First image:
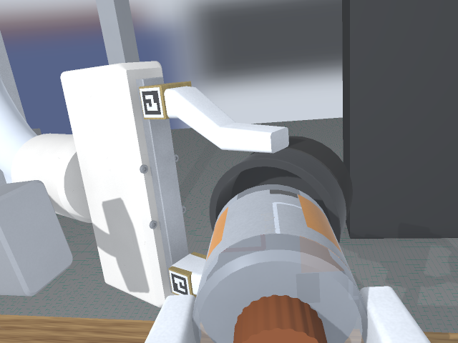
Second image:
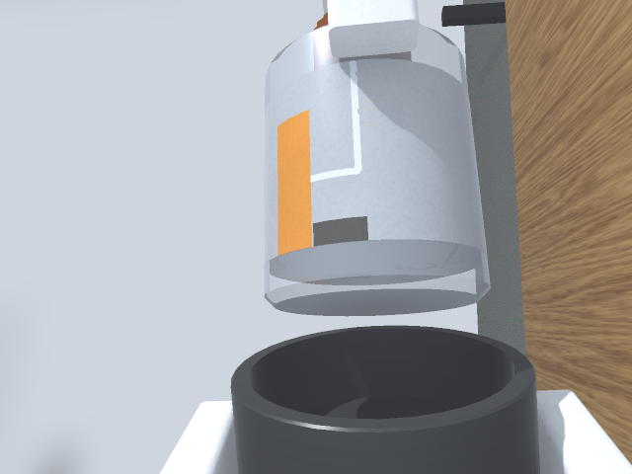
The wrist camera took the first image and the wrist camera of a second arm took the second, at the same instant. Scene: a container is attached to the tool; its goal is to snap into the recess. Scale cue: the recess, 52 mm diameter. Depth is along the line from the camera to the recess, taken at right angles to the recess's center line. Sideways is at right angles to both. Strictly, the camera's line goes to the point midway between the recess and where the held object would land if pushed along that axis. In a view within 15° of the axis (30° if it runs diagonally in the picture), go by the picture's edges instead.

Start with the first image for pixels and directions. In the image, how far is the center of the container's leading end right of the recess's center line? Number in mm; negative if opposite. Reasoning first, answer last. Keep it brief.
Leading end at [271, 237], recess at [269, 224]
Gap along the axis ≈ 10.9 mm
Pushed straight in, it lands at [279, 225]
Its miss has a component of 8.6 px right
Scale that way ≈ 2.37 px/mm
Offset = 8.6 / 2.37 = 3.6 mm
So: 3.6

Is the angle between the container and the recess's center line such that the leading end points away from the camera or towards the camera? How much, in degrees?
11° away

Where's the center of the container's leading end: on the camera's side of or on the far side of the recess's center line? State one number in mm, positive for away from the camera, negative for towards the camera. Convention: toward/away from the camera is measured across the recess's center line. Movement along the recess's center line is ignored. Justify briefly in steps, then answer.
The first image: leading end at [271, 237], recess at [269, 224]
The second image: leading end at [375, 305], recess at [377, 362]
Let g be the gap along the axis, d the offset away from the first image's camera, and s the offset to the right in the first image
s ≈ 3.6 mm
In the first image it looks 3.8 mm out along the axis: 0.51 g + 0.86 d - 0.02 s = 3.8
In the second image it looks 11.7 mm out along the axis: 0.95 g - 0.18 d + 0.26 s = 11.7
Solving: g = 11.0 mm, d = -2.0 mm
So: -2.0

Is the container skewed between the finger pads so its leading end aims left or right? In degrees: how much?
0°

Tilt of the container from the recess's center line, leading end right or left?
left

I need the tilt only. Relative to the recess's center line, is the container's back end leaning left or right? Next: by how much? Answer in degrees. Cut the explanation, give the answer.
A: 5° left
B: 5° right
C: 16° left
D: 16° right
D
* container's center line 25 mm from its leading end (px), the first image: [274, 271]
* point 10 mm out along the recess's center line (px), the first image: [262, 234]
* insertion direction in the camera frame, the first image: [0.40, -0.29, 0.87]
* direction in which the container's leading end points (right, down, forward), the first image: [0.08, -0.29, 0.95]
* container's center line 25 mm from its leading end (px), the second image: [369, 192]
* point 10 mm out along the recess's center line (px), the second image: [374, 314]
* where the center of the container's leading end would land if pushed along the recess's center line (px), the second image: [378, 356]
